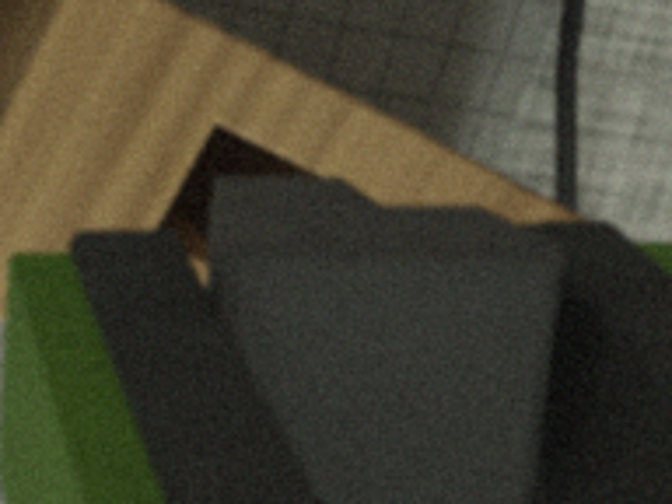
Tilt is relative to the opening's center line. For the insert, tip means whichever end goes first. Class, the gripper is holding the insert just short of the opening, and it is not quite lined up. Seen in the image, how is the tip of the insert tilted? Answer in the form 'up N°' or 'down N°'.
down 9°
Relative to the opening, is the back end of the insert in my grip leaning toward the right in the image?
No
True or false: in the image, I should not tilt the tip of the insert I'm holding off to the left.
False
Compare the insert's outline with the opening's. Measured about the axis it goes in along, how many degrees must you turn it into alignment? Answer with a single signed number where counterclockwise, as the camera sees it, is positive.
-27 degrees
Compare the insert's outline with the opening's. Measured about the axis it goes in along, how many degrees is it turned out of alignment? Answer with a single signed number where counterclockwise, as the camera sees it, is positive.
+27 degrees
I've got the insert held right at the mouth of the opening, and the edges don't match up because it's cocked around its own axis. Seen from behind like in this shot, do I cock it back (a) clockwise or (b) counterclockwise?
a
